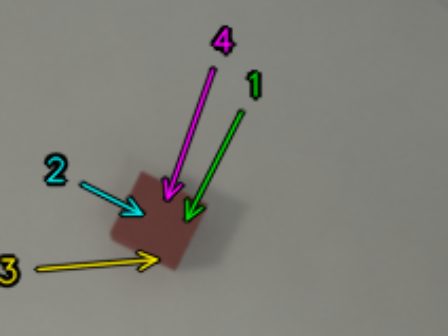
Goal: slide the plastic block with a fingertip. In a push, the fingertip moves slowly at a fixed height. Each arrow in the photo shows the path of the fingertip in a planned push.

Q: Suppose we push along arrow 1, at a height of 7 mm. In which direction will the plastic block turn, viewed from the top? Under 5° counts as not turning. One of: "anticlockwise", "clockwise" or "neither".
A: clockwise
